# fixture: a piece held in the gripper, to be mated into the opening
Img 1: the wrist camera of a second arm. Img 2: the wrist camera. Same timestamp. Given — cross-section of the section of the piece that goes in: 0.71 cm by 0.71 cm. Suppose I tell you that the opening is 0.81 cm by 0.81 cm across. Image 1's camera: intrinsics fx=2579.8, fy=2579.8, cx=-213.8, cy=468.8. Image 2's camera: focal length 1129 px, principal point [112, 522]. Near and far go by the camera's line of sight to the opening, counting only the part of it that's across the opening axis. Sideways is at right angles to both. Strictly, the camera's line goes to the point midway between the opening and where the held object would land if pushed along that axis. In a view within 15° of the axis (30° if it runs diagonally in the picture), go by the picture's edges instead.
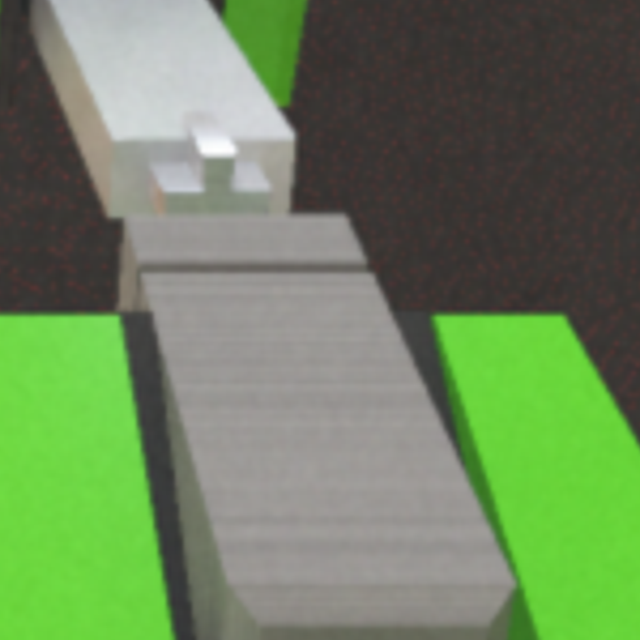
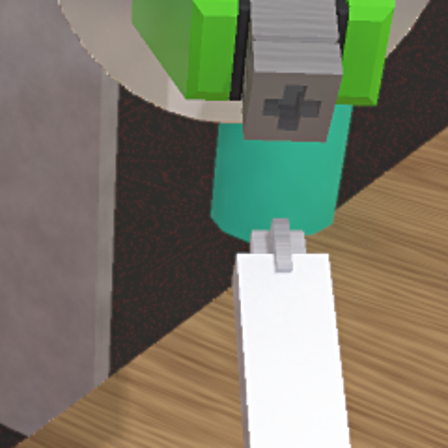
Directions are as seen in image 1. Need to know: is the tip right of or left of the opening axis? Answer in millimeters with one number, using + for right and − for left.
1.6
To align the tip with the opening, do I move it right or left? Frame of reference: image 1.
Left
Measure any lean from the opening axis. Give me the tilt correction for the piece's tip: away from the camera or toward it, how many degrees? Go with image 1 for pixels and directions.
Away from the camera, 2°
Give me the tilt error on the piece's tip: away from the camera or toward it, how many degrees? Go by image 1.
Toward the camera, 2°
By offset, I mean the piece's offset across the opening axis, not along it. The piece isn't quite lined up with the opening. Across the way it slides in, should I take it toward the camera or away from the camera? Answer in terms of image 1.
toward
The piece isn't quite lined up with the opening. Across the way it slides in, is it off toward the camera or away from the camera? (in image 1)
away
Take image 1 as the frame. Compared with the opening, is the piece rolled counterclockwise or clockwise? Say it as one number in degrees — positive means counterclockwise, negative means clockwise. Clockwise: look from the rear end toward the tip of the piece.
0
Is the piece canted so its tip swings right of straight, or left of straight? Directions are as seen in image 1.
Right
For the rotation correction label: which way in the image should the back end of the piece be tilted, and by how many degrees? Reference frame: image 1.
Right, 3°
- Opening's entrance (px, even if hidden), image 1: [225, 314]
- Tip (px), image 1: [215, 205]
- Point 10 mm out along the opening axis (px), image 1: [201, 241]
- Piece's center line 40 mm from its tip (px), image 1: [123, 28]
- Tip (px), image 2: [276, 235]
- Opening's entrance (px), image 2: [291, 108]
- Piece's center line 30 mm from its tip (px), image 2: [293, 426]
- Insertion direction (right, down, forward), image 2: [0.02, -0.88, 0.47]
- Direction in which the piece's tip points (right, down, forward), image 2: [-0.01, -0.91, 0.42]
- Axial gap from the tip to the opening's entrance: 21.6 mm
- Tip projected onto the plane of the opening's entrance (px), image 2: [269, 122]
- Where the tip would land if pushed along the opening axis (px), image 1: [270, 357]
